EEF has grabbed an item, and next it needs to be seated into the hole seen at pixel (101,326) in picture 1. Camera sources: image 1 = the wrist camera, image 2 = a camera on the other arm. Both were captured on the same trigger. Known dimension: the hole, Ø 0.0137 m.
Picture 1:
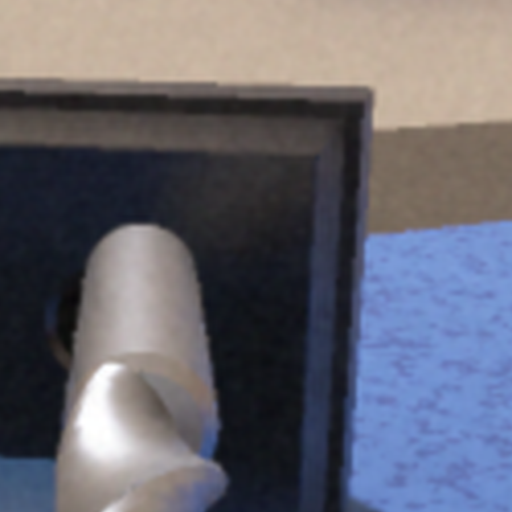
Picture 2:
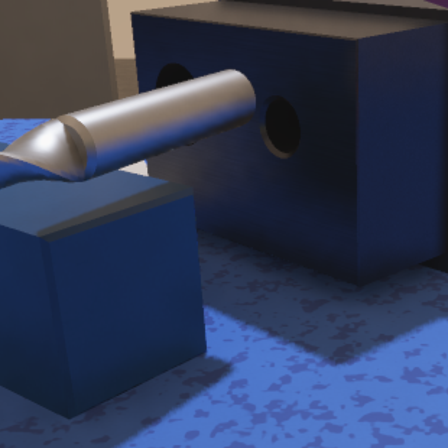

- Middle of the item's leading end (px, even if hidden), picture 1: [141, 277]
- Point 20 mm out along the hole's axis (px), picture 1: [59, 368]
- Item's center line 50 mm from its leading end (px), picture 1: [140, 422]
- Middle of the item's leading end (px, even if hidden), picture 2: [236, 97]
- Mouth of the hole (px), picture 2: [279, 127]
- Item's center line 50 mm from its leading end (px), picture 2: [76, 147]
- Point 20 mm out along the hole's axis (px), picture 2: [217, 141]
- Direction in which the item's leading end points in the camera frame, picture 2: [0.55, -0.39, 0.74]
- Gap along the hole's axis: 22 mm
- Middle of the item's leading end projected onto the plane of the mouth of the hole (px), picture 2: [305, 82]
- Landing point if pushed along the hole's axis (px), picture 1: [179, 239]

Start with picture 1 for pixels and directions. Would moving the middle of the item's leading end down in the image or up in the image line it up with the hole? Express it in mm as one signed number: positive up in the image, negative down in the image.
-12

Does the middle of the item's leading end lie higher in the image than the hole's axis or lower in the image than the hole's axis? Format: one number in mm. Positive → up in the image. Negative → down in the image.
12

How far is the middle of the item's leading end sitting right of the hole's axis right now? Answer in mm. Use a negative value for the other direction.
10

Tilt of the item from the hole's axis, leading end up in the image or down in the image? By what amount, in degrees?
Up, 0.4 degrees

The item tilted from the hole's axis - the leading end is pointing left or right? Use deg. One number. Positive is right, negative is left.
-13.2

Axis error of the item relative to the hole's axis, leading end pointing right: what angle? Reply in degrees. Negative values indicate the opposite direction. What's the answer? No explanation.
-13.2

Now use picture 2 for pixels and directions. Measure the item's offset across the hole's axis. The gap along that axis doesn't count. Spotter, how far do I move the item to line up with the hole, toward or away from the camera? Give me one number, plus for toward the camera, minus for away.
-13 mm

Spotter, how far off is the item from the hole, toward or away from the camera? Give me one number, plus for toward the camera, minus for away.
+13 mm

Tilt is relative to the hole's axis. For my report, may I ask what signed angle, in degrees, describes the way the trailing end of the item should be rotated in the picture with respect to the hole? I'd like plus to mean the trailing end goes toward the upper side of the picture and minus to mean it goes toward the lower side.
+3.9°

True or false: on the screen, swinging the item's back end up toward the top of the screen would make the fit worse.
False
